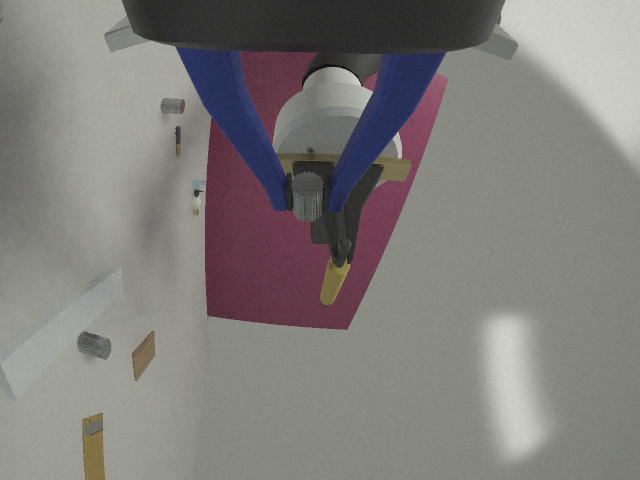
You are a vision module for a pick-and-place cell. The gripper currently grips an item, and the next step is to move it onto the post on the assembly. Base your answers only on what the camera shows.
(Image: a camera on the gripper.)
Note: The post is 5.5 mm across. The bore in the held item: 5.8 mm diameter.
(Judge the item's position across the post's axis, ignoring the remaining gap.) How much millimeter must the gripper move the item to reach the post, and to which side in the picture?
20.4 mm to the right
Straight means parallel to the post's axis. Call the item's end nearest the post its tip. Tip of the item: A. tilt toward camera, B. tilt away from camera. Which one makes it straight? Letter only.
B
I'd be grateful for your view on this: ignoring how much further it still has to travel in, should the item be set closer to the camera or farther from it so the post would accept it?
closer
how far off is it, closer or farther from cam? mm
farther, 13.8 mm
